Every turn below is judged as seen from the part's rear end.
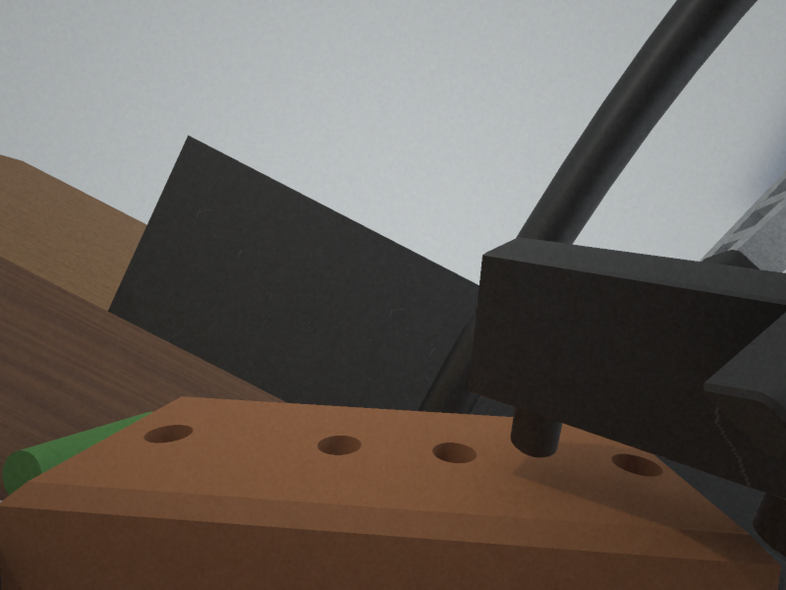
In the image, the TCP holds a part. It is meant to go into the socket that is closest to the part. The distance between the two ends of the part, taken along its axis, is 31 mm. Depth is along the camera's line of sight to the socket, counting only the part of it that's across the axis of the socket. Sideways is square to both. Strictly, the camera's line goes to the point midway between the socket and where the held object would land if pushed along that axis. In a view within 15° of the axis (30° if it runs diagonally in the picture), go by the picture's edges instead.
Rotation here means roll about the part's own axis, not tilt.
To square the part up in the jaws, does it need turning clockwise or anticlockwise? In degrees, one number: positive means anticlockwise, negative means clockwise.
23.3
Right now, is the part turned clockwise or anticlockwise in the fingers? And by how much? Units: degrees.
clockwise, 23.3°
